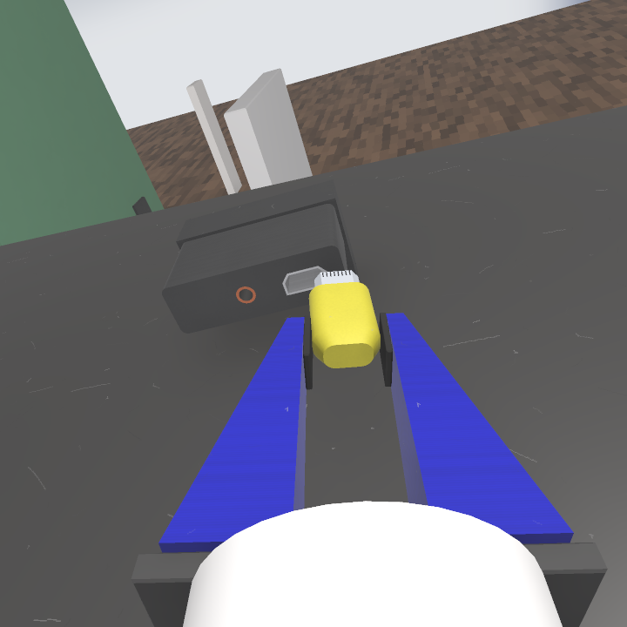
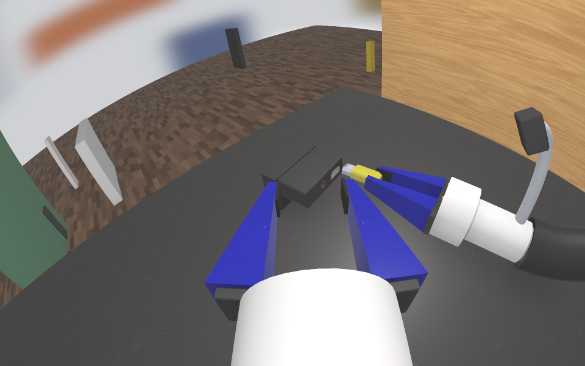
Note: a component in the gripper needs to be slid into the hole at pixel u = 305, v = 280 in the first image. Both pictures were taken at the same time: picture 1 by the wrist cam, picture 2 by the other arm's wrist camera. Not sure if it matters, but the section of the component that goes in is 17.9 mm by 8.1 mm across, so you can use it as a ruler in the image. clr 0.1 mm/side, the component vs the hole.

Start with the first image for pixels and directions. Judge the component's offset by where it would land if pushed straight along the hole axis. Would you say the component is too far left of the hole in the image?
No

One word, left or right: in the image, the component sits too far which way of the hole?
right

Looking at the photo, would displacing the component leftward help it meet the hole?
Yes

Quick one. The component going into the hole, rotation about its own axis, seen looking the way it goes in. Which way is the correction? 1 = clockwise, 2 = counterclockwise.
2

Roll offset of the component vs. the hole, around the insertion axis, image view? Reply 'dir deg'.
cw 13

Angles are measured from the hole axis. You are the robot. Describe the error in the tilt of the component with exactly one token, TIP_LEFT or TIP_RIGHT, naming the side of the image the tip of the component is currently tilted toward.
TIP_LEFT

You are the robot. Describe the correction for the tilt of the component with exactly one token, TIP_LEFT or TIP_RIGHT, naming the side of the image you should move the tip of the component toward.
TIP_RIGHT

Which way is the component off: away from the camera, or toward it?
toward

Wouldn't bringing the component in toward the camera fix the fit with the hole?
No

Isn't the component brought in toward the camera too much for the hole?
Yes
